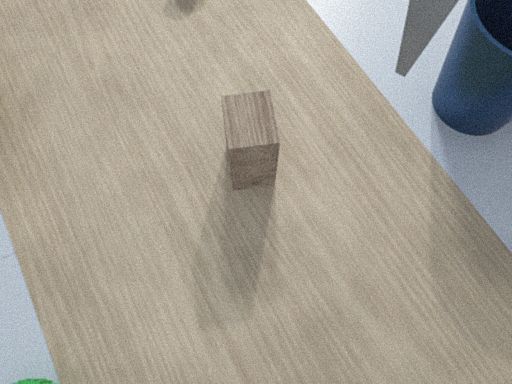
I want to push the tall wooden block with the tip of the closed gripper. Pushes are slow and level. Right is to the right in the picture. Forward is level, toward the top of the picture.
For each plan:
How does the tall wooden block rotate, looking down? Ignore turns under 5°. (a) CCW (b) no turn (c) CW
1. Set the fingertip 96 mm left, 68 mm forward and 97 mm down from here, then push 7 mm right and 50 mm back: a
